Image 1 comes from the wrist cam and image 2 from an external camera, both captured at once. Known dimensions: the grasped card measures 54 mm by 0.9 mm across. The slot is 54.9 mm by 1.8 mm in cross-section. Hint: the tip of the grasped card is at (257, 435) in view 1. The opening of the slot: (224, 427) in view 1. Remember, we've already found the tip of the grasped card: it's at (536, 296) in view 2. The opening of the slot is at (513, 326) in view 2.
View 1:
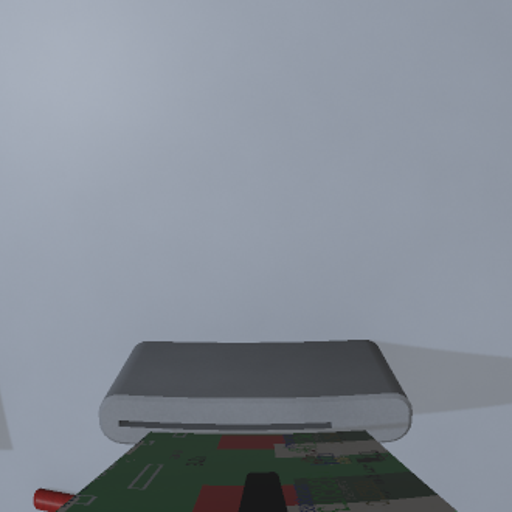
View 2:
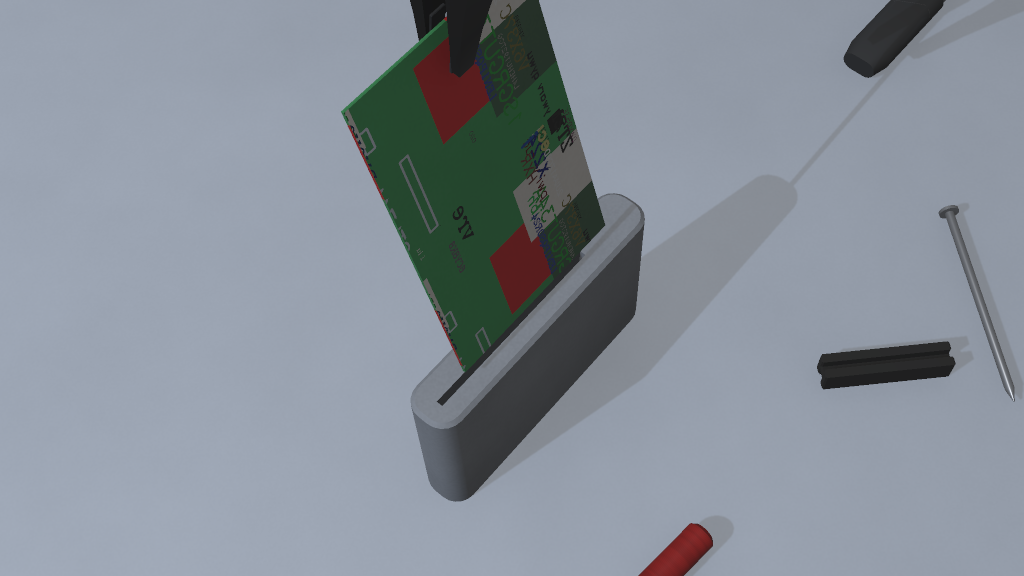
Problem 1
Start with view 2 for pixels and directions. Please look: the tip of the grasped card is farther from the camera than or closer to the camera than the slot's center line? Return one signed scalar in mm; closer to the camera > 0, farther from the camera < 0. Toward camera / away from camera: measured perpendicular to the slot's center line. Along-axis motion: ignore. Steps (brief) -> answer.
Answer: View 2: tip at (536, 296), slot at (513, 326)
View 1: tip at (257, 435), slot at (224, 427)
Let g be the gap along the axis, d the offset away from view 2's camera, and s the offset to the right in view 2
s ≈ 6.2 mm
In view 2 it looks 6.9 mm out along the axis: 0.47 g + 0.88 d - 0.02 s = 6.9
In view 1 it looks 1.2 mm out along the axis: 0.42 g - 0.69 d + 0.59 s = 1.2
Solving: g = 3.9 mm, d = 5.9 mm
=> -5.9
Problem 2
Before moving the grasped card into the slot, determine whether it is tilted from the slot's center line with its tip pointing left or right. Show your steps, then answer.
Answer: Tip at (536, 296)
50 mm back along its center line: (483, 154)
If it were straight, that would be at (532, 182)
The difference has a component of 48.0 px left
At about 4.59 px/mm, that's 48.0 / 4.59 = 10.5 mm
Its tail end leans asin(10.5 / 50) = 12° that way, so its tip points right
=> right
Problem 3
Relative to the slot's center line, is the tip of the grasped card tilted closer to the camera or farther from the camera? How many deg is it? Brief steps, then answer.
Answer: Tip at (536, 296)
50 mm back along its center line: (483, 154)
If it were straight, that would be at (532, 182)
The difference has a component of 36.6 px farther from the camera
At about 3.78 px/mm, that's 36.6 / 3.78 = 9.7 mm
Its tail end leans asin(9.7 / 50) = 11° that way, so its tip points closer to the camera
=> closer, 11°
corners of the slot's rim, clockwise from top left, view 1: (120, 420), (329, 422), (329, 428), (120, 426)
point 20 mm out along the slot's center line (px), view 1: (220, 461)
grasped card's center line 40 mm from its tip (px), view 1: (256, 464)
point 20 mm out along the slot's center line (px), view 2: (510, 286)
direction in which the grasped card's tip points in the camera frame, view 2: [0.25, 0.63, 0.73]
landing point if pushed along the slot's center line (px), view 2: (536, 304)
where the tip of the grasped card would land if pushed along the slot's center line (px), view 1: (257, 429)
